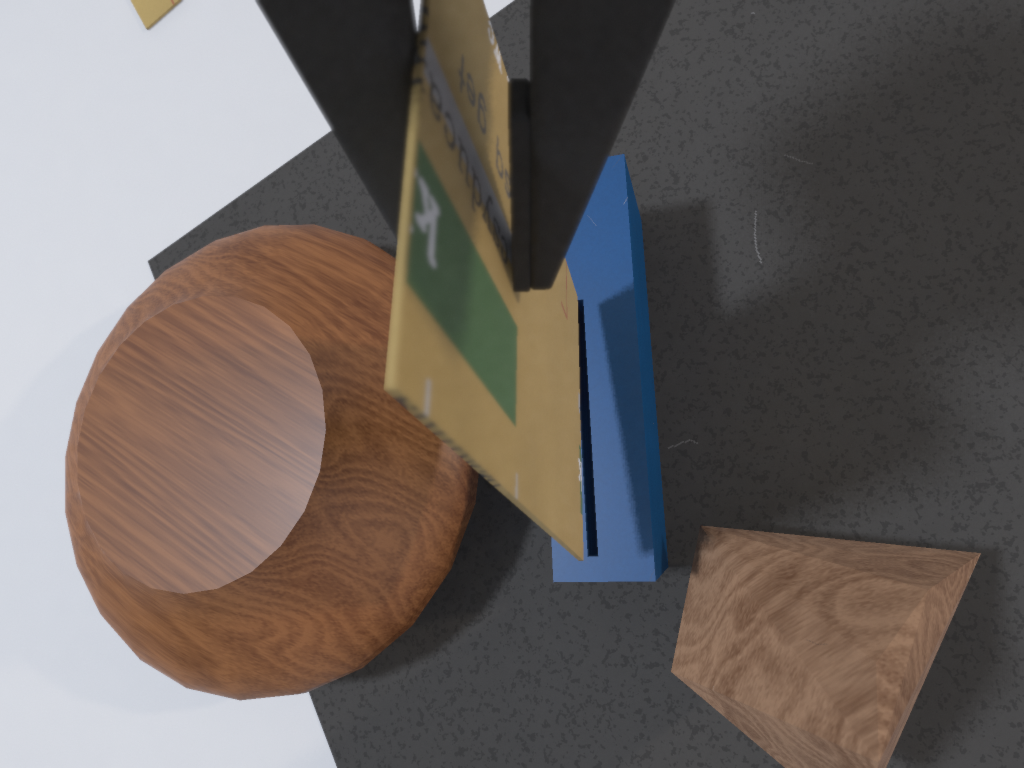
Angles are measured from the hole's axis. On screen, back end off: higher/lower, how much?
Higher, 11°
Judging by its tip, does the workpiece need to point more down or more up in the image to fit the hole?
up
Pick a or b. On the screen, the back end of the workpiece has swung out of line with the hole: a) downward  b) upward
b
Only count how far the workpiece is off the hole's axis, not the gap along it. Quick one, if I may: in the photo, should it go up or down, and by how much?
Up, 1 mm
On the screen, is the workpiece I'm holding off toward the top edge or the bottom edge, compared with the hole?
bottom
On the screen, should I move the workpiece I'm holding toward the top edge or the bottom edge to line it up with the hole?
top
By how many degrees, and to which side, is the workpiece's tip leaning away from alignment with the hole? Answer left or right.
2 degrees, left
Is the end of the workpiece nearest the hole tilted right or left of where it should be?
left
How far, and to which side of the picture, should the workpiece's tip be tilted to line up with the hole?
2° to the right
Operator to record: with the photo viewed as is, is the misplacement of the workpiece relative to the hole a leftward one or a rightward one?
Rightward
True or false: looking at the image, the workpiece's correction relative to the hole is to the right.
False
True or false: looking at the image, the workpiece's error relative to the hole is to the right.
True
